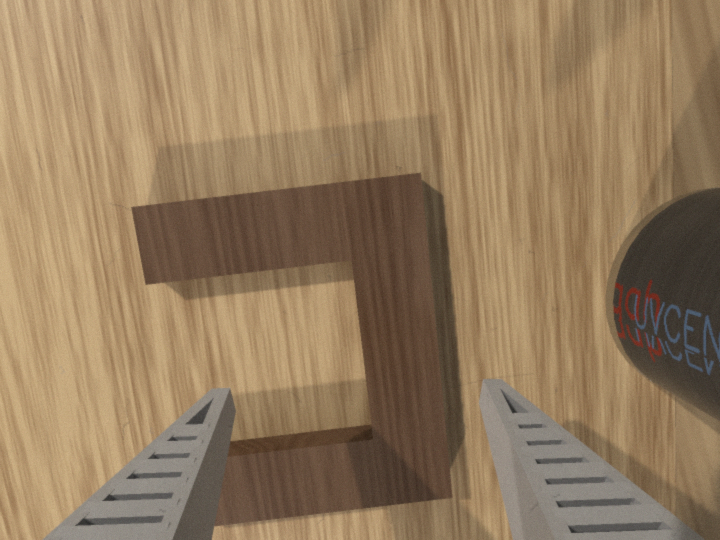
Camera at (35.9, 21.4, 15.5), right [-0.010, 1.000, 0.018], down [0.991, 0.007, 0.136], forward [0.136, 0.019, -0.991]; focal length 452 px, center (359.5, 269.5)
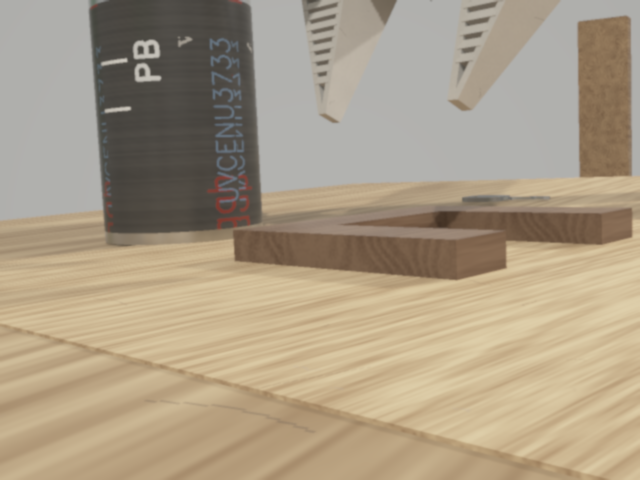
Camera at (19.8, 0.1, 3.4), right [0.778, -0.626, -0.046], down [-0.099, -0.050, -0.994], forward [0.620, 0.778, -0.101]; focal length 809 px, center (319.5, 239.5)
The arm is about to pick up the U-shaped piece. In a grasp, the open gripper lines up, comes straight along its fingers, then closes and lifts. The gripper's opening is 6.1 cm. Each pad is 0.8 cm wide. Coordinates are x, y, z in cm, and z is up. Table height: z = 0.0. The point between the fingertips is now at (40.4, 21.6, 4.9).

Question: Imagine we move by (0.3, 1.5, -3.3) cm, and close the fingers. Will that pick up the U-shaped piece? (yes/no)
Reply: no

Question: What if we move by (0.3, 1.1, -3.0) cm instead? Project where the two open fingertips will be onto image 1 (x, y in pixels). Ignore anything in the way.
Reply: (292, 370) and (487, 363)

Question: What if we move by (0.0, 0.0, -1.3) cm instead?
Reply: (245, 379) and (467, 372)

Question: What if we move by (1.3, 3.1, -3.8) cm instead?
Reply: (356, 390) and (538, 384)

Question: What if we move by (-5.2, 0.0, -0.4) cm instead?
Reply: (230, 182) and (486, 175)

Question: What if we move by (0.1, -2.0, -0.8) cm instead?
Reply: (166, 390) and (398, 382)
